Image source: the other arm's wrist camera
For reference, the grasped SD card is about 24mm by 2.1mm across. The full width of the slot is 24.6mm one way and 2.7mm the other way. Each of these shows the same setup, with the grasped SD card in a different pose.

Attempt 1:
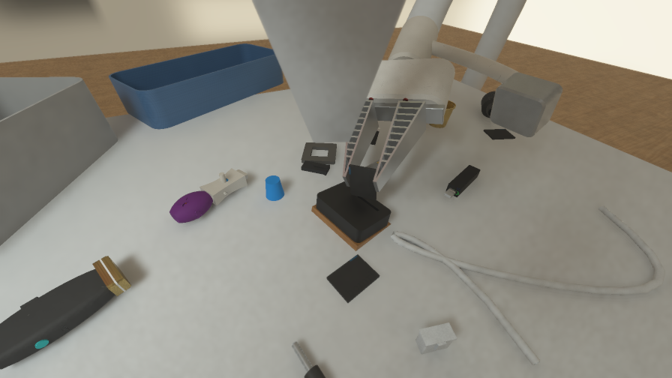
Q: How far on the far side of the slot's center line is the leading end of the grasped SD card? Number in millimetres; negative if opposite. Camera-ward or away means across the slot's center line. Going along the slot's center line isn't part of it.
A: 4.3
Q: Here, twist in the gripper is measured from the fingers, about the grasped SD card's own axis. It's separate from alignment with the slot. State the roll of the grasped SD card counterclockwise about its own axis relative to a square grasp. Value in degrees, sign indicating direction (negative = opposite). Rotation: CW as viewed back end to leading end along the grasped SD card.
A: -1
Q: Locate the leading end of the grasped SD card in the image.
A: [363, 197]
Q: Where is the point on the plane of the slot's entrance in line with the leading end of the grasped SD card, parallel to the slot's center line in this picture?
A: [363, 199]

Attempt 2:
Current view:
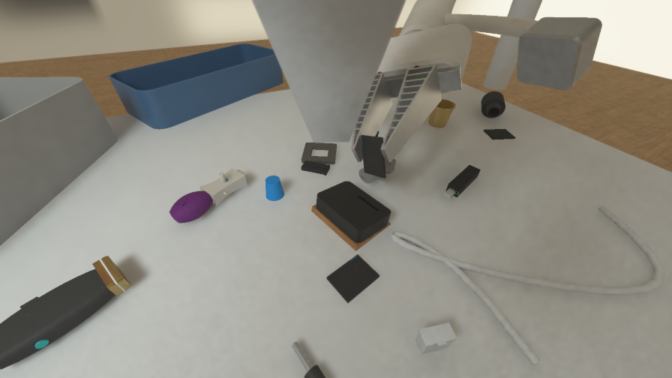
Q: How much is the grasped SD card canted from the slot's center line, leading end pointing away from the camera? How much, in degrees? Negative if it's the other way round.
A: -12
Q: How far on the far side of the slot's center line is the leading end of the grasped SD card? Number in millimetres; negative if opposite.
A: -2.9
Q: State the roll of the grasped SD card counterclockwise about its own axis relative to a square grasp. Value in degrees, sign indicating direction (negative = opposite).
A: -24
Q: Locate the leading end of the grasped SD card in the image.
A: [374, 175]
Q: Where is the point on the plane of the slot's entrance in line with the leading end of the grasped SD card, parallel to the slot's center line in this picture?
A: [367, 205]
